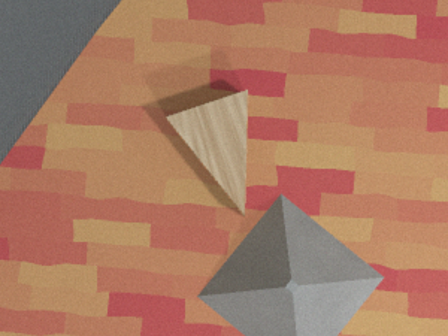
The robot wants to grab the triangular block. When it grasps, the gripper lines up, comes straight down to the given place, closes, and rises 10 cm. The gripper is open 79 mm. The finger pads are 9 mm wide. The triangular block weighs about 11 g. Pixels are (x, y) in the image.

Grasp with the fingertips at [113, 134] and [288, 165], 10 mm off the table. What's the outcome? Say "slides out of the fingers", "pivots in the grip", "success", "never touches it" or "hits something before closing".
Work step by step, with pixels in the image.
Way in: clear.
The fingers overlap it by 9 mm from their tips.
Width at the pads: 27 mm
Once gripped, the pads press on it about 20° from head-on.
Weight: about 11 g
Center of mass: [220, 143], 5 mm horizontally from the middle of where it's gripped
The pads can hold that.
Answer: success
